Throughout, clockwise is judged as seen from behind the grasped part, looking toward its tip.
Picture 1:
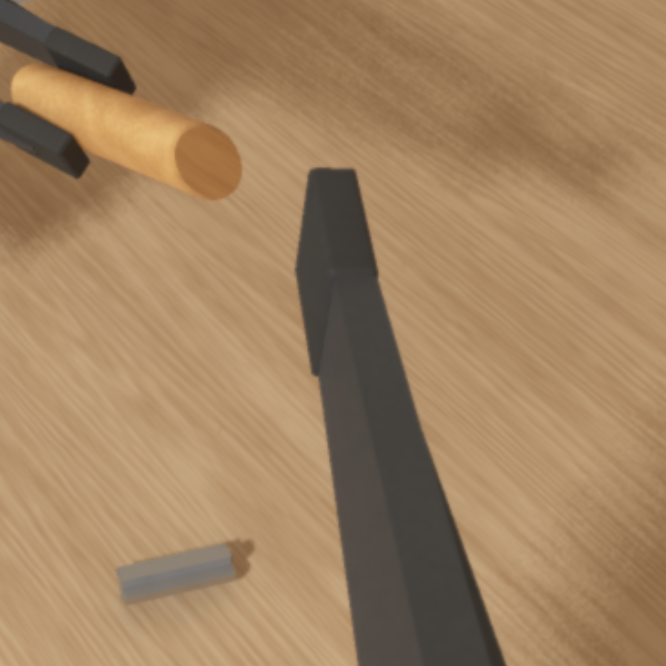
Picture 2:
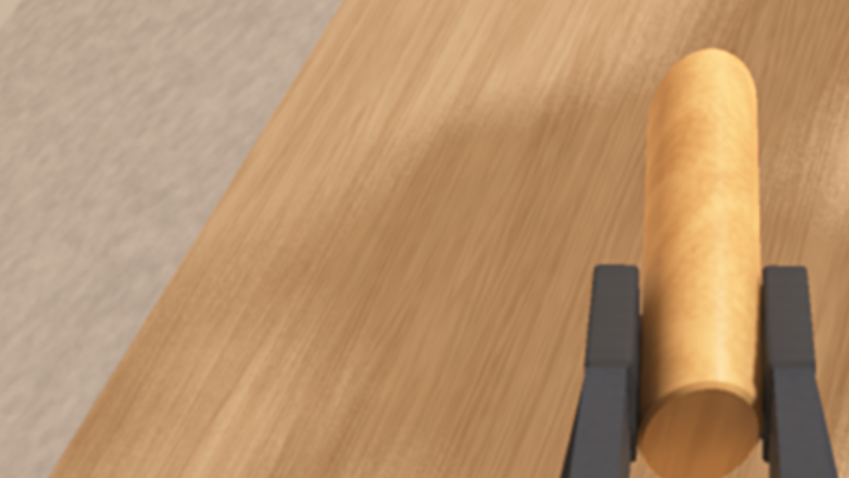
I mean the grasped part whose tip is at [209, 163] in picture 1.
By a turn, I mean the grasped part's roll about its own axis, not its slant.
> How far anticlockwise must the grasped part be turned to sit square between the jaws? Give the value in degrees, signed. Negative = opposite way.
+8

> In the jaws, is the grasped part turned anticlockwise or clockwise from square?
clockwise
